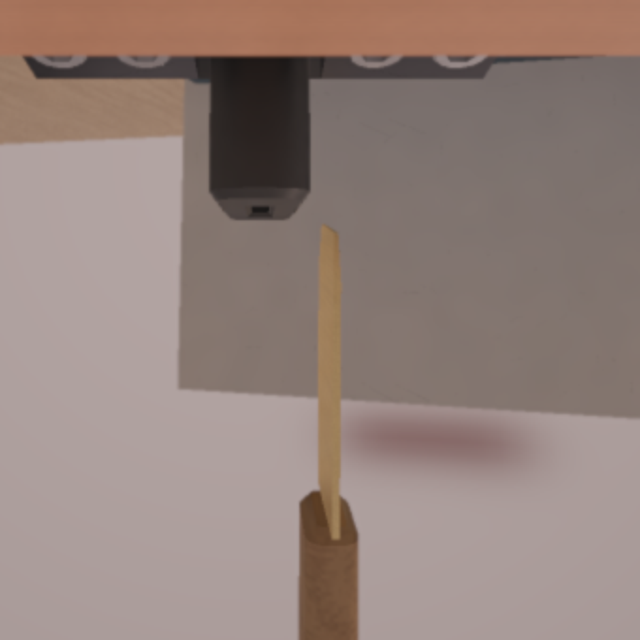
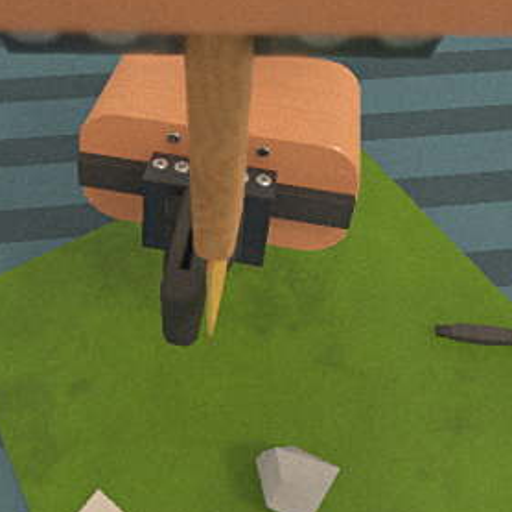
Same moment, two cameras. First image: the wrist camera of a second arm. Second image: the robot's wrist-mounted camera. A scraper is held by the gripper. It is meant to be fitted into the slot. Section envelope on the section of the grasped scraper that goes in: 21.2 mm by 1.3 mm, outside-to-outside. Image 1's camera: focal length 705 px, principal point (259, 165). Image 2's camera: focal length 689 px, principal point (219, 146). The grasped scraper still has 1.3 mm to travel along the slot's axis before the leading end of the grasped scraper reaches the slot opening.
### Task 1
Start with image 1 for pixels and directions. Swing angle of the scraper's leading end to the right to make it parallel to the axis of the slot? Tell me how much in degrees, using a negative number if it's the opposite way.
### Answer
-1
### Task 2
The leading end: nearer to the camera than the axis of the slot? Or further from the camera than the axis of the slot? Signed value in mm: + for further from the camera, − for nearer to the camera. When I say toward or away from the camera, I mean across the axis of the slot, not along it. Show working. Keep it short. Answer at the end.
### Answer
Image 1: leading end at (329, 228), slot at (260, 212)
Image 2: leading end at (217, 306), slot at (191, 237)
Let g be the gap along the axis, d the offset away from image 1's camera, and s the offset to the right in image 1
s ≈ 10.8 mm
In image 1 it looks 2.8 mm out along the axis: 1.0 g + 0.07 d = 2.8
In image 2 it looks -19.6 mm out along the axis: 0.55 g - 0.83 d - 0.11 s = -19.6
Solving: g = 1.2 mm, d = 23.0 mm
Final answer: 23.0
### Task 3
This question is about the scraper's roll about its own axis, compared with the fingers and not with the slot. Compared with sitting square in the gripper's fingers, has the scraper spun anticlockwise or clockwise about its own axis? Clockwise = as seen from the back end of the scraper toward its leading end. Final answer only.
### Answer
Clockwise
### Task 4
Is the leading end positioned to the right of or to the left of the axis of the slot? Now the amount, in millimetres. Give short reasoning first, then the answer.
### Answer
Leading end at (329, 228), slot at (260, 212)
Gap along the axis ≈ 1.3 mm
Pushed straight in, it lands at (329, 220)
Its miss has a component of 68.3 px to the right
Scale that way ≈ 6.3 px/mm
Offset = 68.3 / 6.3 = 10.8 mm
Final answer: 10.8 mm right
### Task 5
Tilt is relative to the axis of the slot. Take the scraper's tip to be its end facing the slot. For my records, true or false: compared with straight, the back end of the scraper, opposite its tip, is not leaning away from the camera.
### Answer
False
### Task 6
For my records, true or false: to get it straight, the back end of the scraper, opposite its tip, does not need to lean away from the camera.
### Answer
True
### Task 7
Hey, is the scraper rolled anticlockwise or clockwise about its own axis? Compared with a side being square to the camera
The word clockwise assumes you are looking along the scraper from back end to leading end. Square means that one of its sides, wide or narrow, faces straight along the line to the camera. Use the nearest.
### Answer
Clockwise
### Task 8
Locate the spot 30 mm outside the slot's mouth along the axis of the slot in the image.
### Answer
(260, 430)
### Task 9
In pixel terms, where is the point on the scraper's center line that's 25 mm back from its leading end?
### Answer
(328, 371)
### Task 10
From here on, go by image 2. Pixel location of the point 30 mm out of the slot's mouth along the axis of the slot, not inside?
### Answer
(192, 177)
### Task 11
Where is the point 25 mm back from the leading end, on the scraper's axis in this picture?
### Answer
(218, 270)
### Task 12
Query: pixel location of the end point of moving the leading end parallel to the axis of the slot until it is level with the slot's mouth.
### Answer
(217, 308)
